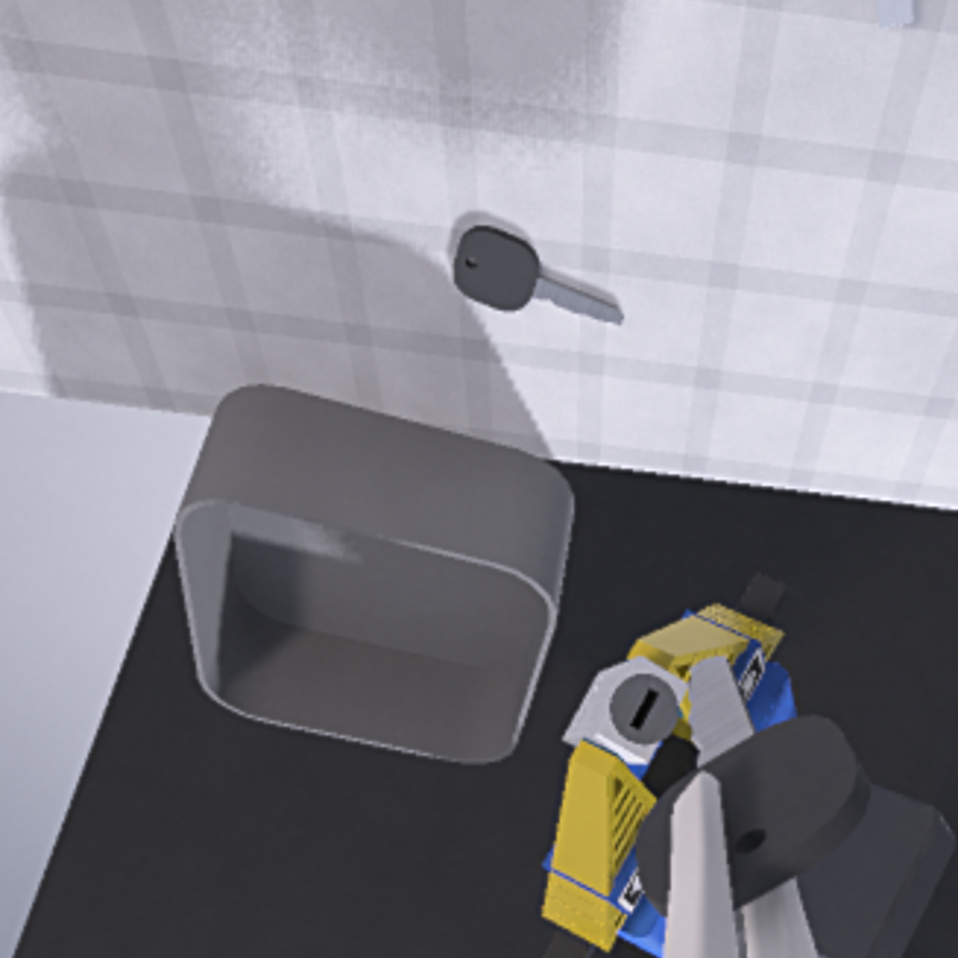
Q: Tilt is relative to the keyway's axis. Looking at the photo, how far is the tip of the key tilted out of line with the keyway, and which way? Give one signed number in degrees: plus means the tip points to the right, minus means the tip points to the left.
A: 9°
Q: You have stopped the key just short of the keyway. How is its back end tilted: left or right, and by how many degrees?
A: Left, 9°
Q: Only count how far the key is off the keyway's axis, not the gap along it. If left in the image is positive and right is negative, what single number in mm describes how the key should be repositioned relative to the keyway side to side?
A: -7 mm
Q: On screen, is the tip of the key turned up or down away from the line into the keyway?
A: up
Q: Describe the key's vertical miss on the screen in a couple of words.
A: Too far up
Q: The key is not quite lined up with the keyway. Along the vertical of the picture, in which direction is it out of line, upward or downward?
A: Upward
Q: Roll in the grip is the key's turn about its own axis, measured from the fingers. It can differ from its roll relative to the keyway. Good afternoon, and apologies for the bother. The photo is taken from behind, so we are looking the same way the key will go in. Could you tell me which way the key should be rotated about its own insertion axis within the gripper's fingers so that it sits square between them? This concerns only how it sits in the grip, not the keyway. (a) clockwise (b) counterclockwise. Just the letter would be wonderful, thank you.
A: b
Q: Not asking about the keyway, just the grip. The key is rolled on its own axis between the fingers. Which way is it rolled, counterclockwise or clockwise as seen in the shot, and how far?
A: Clockwise, 24°
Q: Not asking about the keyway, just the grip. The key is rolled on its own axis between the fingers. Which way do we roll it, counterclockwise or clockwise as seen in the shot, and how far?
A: Counterclockwise, 24°
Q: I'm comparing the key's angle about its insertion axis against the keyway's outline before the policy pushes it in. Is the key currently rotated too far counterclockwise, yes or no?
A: No.
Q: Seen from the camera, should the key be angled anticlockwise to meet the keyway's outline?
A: Yes
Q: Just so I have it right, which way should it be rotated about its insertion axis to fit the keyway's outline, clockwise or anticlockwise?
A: Anticlockwise
